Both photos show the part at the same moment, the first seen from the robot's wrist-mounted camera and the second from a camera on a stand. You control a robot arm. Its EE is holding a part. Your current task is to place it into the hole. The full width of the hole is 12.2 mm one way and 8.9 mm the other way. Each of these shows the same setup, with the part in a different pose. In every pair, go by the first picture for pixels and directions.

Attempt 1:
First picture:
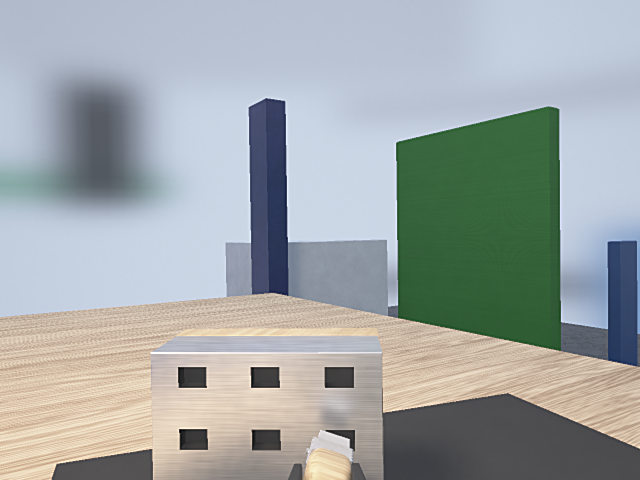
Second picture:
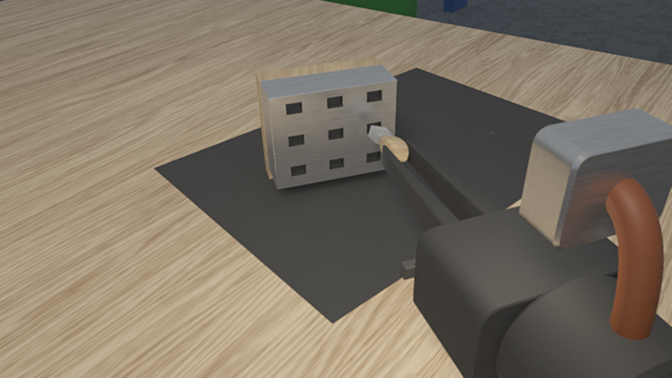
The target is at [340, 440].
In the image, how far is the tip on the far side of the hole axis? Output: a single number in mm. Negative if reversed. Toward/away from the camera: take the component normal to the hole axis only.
-3.7

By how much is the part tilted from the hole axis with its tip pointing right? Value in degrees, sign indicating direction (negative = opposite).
+1

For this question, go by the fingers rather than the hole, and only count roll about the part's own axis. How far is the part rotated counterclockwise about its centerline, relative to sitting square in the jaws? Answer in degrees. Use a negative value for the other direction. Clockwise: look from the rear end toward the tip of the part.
-17

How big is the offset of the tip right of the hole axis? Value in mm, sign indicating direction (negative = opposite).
-3.2

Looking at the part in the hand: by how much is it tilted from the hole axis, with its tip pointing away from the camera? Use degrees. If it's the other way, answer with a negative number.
+7
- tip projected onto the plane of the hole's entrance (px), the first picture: [332, 431]
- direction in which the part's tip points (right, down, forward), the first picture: [0.06, 0.10, 0.99]

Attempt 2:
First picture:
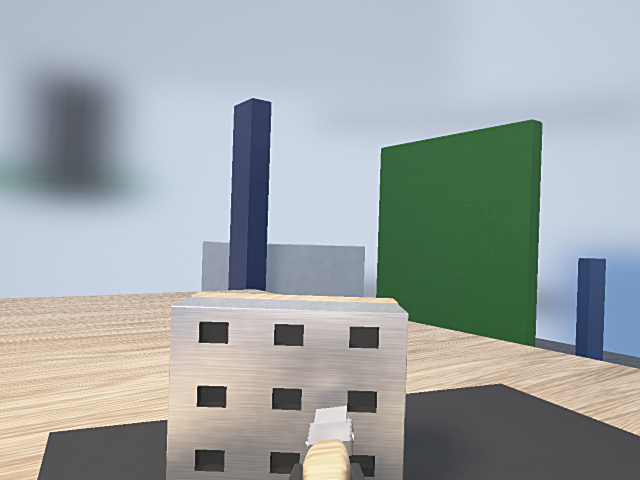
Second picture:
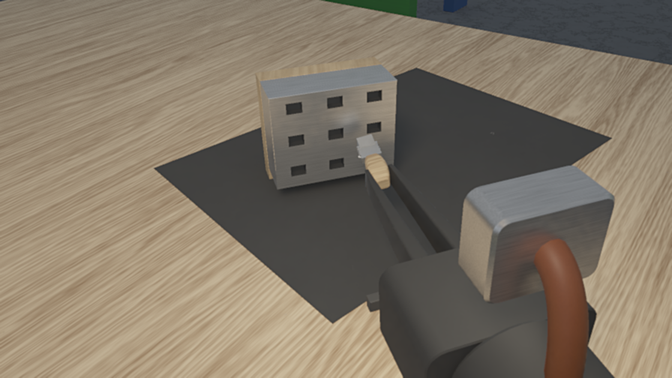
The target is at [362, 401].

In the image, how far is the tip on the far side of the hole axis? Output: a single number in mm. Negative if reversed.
+0.3

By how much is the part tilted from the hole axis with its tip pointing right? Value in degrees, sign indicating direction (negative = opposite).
+6

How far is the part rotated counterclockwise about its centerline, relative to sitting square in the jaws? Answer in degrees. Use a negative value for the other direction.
+8

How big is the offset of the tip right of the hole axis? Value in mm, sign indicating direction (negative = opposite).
-12.4

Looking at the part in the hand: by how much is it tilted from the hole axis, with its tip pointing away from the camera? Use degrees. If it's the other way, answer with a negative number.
-11
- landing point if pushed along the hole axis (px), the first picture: [332, 406]
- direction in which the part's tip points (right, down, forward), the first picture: [0.08, -0.20, 0.98]

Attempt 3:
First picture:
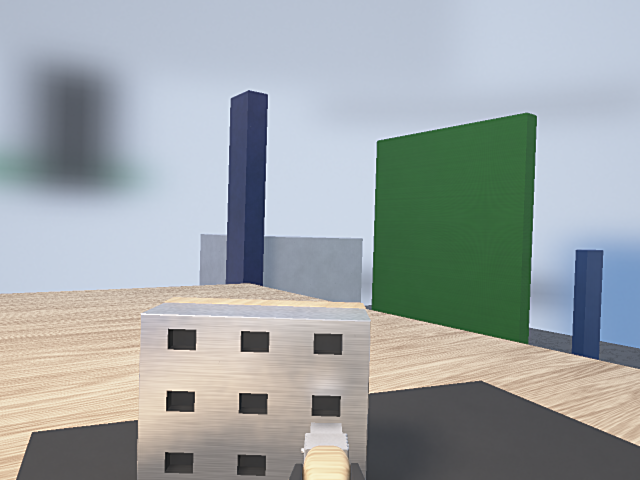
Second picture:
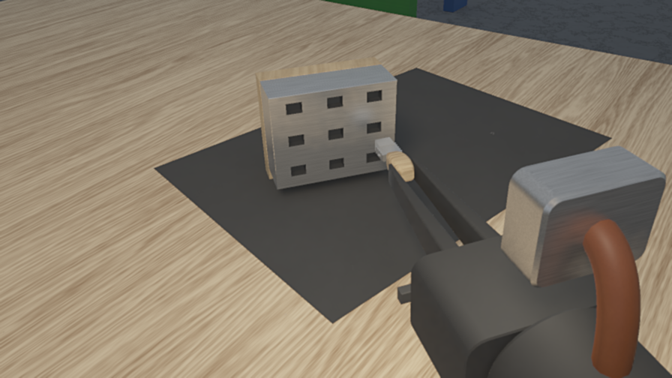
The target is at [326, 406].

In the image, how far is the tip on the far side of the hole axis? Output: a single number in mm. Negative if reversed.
+4.5

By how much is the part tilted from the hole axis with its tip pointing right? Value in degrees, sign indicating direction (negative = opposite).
0

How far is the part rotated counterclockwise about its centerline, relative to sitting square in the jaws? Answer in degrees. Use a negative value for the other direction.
-1

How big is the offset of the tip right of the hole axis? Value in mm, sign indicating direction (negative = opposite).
-0.2

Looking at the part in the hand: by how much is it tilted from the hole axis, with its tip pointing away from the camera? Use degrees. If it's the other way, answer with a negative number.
0
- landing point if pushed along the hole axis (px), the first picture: [325, 416]
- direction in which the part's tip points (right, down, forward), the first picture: [0.01, -0.02, 1.00]

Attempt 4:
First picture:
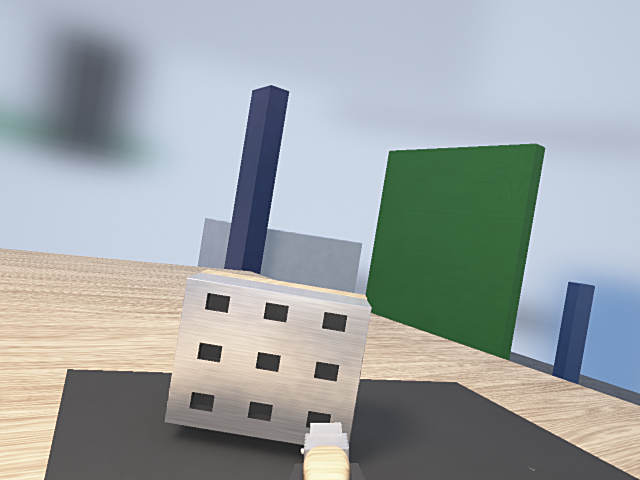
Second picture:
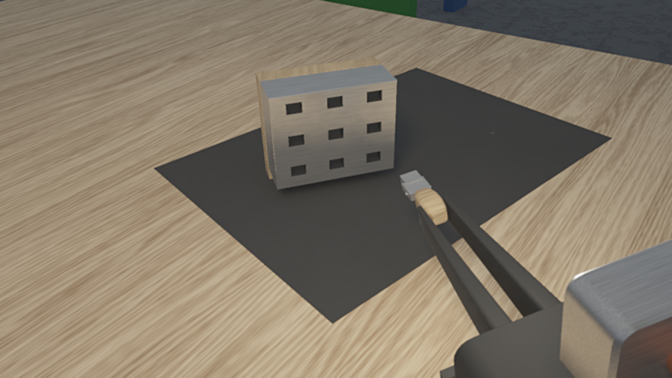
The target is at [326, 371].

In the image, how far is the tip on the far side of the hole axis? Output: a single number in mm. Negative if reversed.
+5.0

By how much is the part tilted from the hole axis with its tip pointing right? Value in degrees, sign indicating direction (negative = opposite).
0

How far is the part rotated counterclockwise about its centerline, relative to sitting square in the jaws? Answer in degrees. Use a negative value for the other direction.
0

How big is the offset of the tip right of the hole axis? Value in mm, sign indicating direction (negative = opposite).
-0.8

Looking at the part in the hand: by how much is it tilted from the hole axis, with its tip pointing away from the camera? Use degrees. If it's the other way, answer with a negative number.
0
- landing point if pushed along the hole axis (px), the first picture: [325, 381]
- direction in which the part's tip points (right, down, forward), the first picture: [0.01, -0.02, 1.00]
